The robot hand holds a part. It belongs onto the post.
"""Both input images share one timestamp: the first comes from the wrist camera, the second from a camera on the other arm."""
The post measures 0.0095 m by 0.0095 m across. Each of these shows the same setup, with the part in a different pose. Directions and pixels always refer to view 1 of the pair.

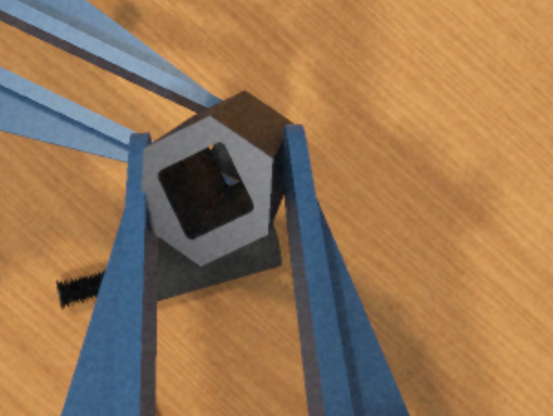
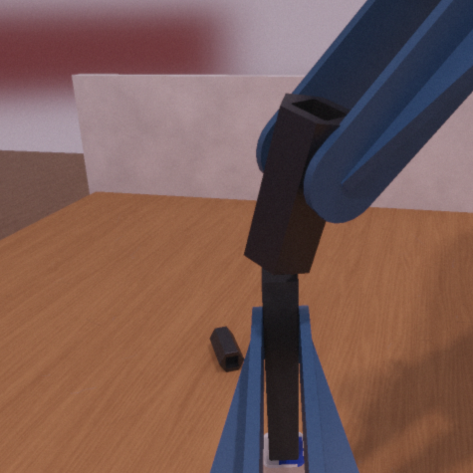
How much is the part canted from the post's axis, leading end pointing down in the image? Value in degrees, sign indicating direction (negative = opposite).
-12.8
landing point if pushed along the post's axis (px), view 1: (241, 150)
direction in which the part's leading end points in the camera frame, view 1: [0.12, 0.01, 0.99]

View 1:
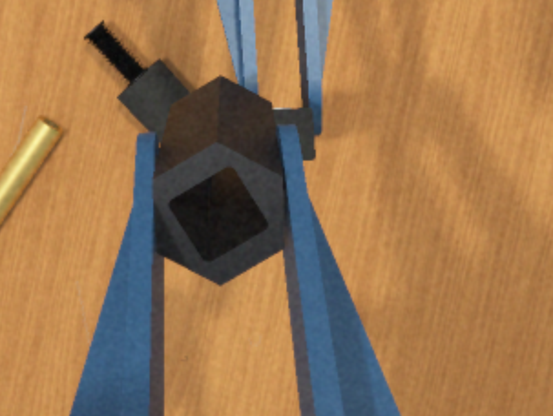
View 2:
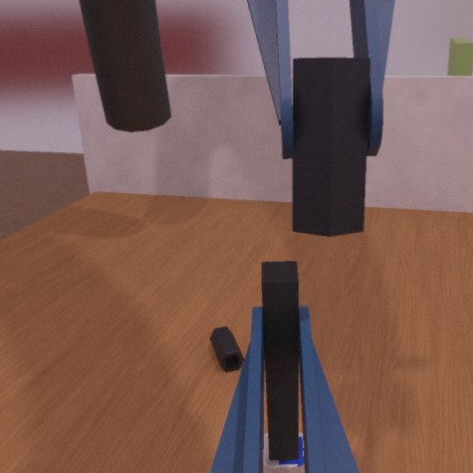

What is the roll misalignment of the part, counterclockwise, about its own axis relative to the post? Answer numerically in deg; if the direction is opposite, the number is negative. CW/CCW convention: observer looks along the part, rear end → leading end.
+28.2

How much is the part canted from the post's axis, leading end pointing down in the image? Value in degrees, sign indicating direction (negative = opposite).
-16.3
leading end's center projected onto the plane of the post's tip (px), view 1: (222, 132)
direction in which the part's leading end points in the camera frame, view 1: [-0.01, -0.14, 0.99]

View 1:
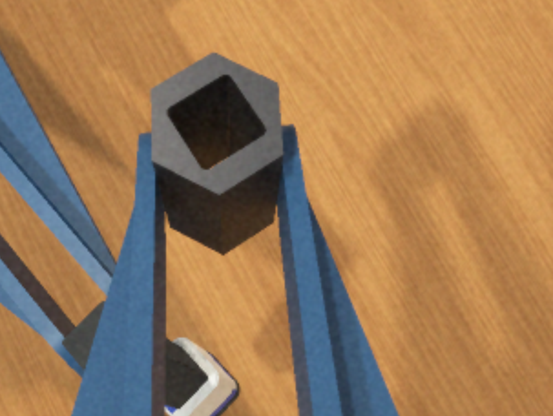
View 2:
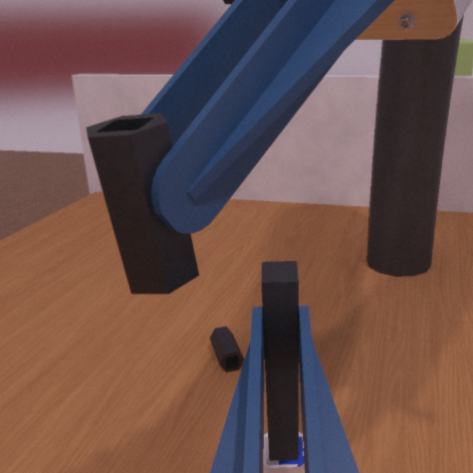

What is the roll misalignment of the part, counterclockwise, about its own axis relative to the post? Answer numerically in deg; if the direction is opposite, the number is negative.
-11.3

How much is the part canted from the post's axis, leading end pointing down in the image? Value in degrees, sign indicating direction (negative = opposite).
+0.3
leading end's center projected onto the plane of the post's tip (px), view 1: (222, 198)
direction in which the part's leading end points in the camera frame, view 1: [0.00, 0.43, 0.90]

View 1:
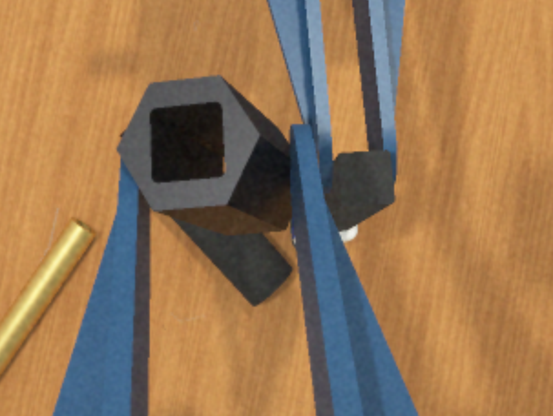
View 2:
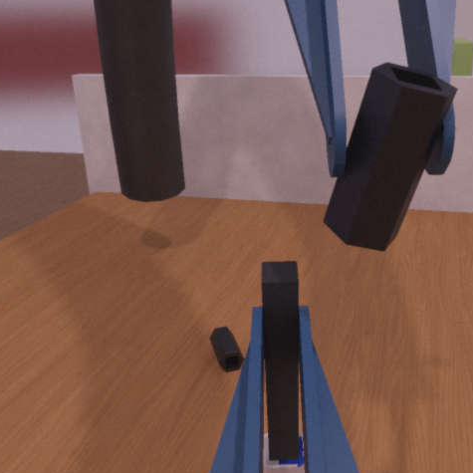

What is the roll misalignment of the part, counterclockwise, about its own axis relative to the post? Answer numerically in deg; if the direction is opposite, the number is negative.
0.0

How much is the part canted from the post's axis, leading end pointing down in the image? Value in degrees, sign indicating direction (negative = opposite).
+1.0
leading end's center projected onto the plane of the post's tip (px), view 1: (251, 188)
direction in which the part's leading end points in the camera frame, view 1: [0.23, 0.30, 0.92]

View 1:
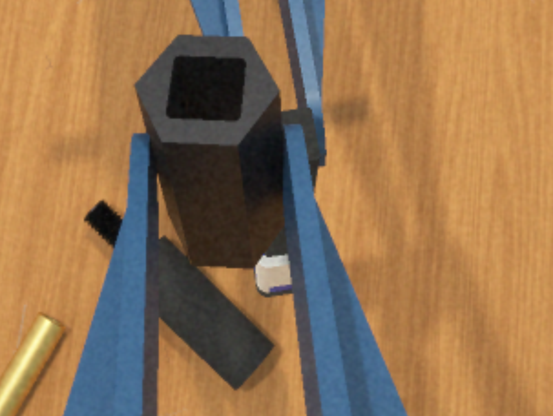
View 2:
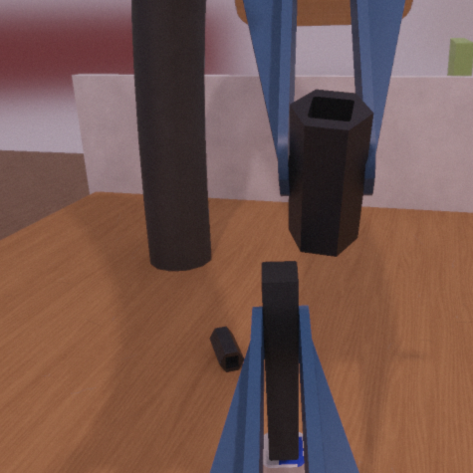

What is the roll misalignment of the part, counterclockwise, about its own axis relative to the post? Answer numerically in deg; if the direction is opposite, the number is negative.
-12.4

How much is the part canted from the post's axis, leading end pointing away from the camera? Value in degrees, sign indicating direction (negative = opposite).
-11.3
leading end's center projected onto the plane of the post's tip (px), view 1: (228, 223)
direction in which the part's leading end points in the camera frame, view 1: [0.06, 0.62, 0.78]

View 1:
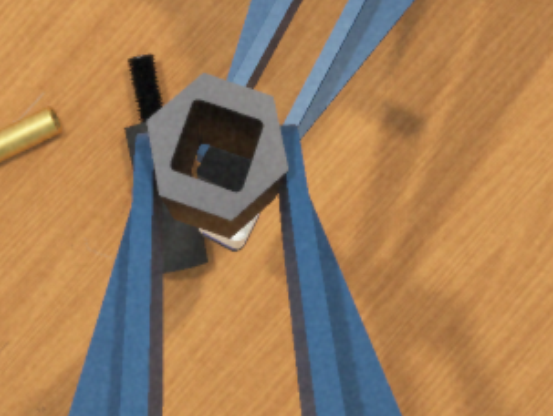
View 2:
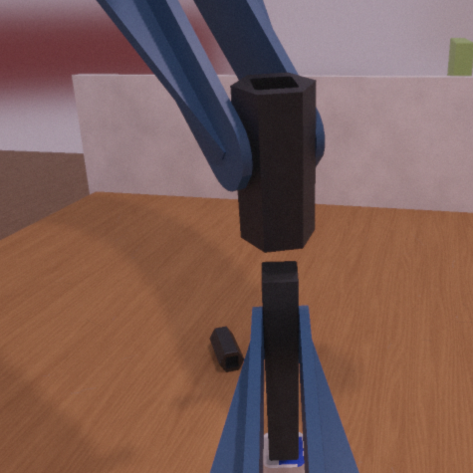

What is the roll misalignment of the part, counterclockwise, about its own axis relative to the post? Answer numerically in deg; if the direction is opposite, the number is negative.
+8.6

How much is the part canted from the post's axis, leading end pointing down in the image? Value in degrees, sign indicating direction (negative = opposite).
-1.0
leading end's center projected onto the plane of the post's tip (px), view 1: (219, 186)
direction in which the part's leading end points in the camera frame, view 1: [-0.01, 0.29, 0.96]
